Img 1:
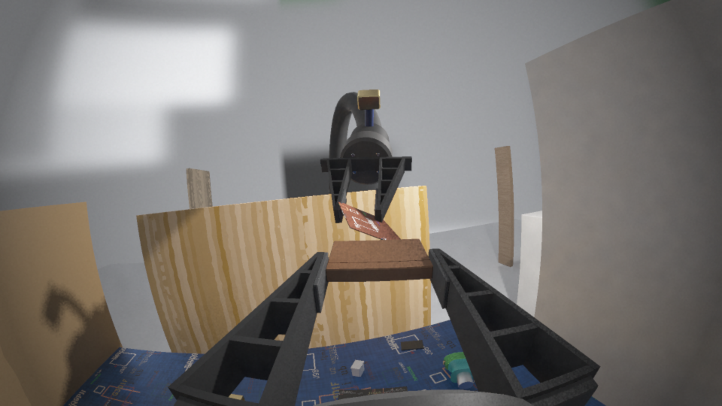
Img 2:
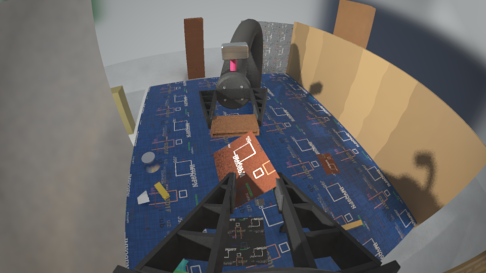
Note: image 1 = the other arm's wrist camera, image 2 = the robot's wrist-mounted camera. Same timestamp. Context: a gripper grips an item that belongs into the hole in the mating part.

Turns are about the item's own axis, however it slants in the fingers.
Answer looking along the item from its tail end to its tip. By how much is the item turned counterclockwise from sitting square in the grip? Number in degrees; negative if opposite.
27

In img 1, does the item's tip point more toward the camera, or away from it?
Toward

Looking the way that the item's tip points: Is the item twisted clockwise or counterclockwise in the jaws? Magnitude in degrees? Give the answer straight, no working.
Counterclockwise, 27 degrees

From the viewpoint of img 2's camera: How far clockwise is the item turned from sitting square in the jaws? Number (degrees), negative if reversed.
-27
